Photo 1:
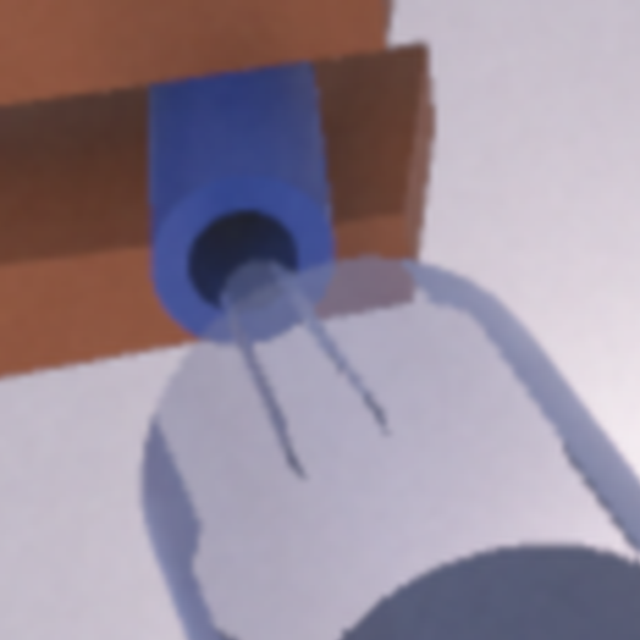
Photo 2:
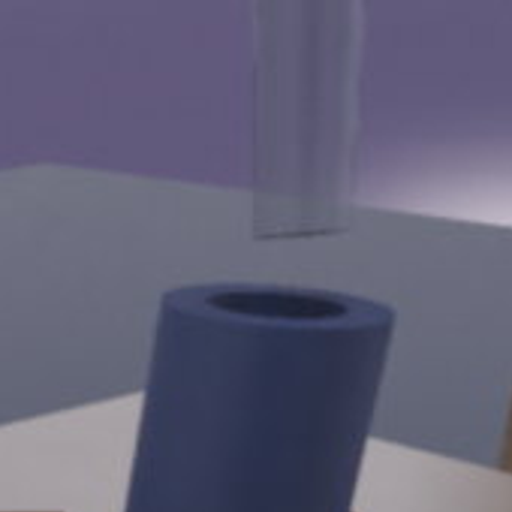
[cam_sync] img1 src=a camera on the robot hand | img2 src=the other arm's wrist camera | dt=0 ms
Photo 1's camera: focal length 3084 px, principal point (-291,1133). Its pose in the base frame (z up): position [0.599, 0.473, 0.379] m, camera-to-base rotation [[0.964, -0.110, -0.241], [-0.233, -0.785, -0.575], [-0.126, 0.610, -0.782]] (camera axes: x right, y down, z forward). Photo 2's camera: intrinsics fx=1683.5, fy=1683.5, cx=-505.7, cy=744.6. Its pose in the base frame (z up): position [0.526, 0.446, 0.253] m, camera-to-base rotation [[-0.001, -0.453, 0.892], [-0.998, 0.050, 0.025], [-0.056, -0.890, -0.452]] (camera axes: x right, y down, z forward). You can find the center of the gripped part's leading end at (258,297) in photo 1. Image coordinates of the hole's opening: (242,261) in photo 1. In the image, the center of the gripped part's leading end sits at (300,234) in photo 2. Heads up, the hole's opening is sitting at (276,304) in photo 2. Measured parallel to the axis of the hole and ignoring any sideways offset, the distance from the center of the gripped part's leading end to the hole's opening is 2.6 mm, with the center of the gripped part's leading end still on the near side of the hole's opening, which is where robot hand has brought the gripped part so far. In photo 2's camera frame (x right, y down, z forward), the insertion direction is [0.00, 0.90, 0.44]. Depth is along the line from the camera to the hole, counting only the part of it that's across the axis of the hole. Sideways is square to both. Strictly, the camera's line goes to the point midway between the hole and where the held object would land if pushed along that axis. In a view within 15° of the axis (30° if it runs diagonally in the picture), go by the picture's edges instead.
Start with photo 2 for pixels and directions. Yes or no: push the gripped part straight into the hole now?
No. Swing the gripped part's tail end 9° to the right and 6° nearer to the camera, pivoting on its leading end. Move the gripped part 0.8 mm nearer to the camera. Then push it straight in.
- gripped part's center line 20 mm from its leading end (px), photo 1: (343,453)
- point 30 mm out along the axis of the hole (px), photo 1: (264,593)
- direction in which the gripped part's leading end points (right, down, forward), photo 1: [-0.03, -0.55, 0.84]
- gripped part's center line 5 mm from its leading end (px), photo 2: (306,97)
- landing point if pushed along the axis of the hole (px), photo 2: (287,301)
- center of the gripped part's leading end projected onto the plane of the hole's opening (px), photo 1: (256,272)
